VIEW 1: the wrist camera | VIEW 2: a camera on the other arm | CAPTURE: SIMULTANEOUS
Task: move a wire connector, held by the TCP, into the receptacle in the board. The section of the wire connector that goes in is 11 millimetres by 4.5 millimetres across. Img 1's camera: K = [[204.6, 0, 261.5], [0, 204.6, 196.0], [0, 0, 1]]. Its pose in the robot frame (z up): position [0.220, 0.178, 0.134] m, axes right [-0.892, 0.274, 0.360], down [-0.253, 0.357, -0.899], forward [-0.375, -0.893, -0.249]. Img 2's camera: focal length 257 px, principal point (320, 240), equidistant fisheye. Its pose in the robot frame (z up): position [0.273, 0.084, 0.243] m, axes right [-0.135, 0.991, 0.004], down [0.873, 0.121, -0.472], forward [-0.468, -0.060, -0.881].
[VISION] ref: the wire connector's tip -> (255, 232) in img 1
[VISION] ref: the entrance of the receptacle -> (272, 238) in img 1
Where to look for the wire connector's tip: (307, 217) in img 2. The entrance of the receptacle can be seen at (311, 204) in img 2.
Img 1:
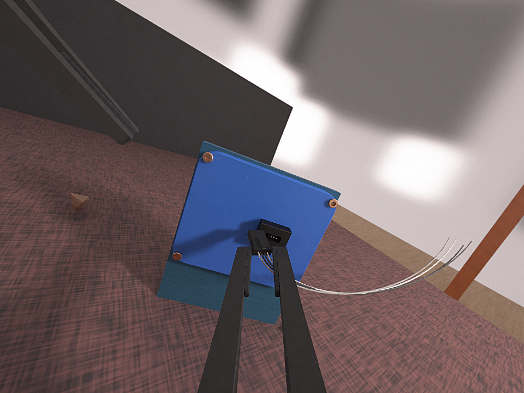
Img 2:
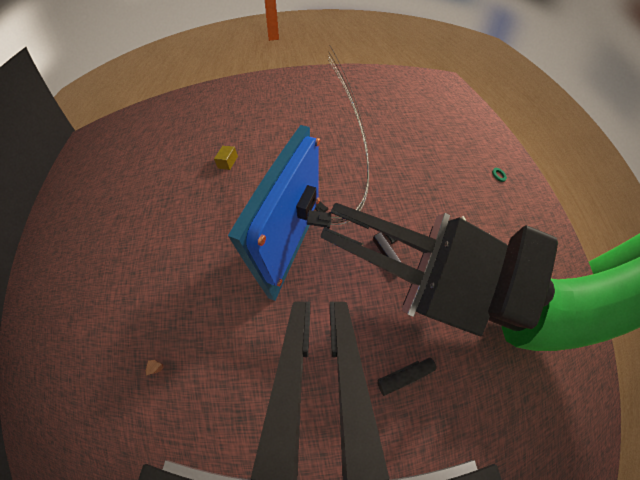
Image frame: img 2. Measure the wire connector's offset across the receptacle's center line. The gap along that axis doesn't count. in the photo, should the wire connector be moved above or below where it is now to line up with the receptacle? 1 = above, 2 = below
1
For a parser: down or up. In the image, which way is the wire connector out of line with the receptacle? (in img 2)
down
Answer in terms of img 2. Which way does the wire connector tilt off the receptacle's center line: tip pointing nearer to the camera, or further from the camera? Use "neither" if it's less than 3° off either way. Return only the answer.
Nearer
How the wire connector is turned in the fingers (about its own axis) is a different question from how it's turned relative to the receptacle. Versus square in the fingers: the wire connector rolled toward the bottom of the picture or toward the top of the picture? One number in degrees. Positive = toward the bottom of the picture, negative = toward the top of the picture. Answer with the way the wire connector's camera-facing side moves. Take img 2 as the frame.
-17
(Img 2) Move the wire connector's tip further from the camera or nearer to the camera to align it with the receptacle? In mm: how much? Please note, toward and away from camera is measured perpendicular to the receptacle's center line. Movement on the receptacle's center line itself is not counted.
Further, 8.2 mm
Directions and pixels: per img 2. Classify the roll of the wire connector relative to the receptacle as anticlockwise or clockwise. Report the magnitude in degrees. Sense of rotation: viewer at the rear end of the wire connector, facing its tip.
Anticlockwise, 7°
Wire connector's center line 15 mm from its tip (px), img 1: (261, 248)
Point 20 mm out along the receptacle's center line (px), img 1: (276, 254)
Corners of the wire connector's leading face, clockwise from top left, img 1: (248, 229), (263, 230), (261, 235), (246, 234)
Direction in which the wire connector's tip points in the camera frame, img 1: [-0.27, -0.53, 0.80]
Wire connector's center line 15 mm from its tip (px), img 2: (326, 220)
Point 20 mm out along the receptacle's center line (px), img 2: (335, 211)
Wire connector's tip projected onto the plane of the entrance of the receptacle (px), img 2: (305, 216)
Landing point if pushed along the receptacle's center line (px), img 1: (255, 231)
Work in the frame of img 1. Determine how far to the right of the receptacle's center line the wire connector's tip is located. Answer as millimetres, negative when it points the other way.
-11.3
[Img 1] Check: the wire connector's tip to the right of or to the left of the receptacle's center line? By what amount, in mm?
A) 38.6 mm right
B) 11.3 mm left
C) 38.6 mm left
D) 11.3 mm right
B
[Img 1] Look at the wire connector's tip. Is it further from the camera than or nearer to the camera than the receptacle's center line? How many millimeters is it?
Nearer, 7.7 mm
